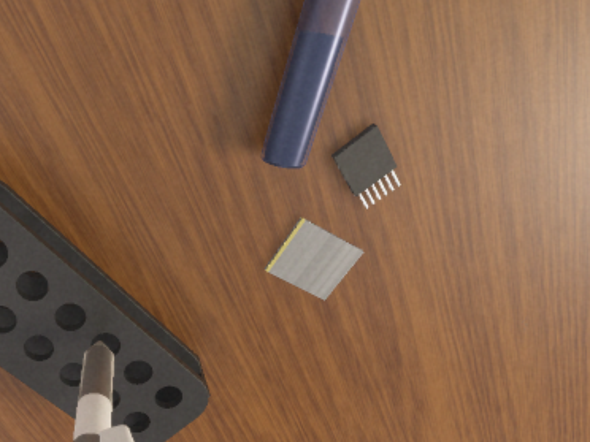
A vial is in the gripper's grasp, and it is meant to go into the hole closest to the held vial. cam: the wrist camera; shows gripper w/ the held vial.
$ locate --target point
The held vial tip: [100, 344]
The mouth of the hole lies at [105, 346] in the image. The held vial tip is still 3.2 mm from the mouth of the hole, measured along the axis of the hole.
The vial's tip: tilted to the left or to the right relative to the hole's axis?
Right
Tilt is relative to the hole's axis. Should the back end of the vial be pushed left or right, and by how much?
Right, 4°
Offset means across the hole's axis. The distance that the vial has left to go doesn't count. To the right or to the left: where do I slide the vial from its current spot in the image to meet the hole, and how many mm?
To the right, 2.1 mm
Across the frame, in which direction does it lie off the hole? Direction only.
left
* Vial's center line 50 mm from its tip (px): [92, 427]
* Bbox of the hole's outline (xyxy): [90, 332, 120, 358]
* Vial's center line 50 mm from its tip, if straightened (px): [104, 428]
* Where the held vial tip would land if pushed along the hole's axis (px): [99, 339]
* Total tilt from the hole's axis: 4°
